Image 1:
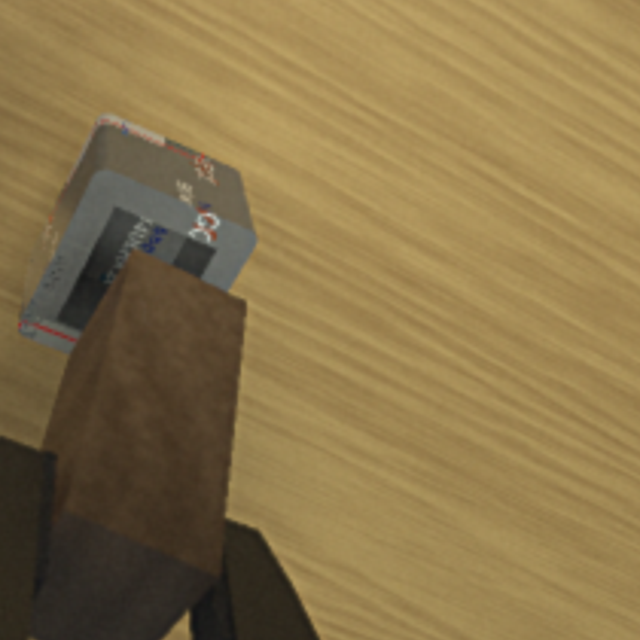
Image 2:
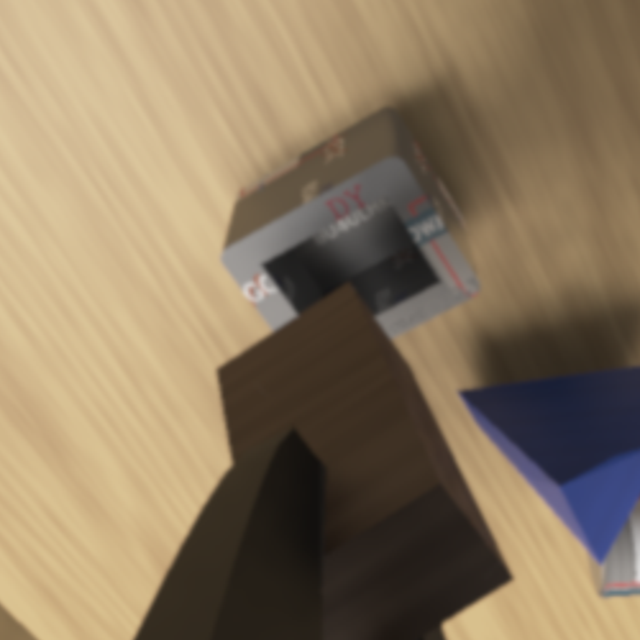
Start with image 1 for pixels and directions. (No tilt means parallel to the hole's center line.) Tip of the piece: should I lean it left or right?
Left.
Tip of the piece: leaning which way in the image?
Right
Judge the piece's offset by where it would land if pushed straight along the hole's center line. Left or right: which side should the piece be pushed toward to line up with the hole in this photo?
left
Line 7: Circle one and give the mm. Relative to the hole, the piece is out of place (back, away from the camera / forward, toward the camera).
Forward, toward the camera, 5.9 mm
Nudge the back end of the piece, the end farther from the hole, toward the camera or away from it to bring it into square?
Toward the camera
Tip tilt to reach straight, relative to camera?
7.0° away from the camera.
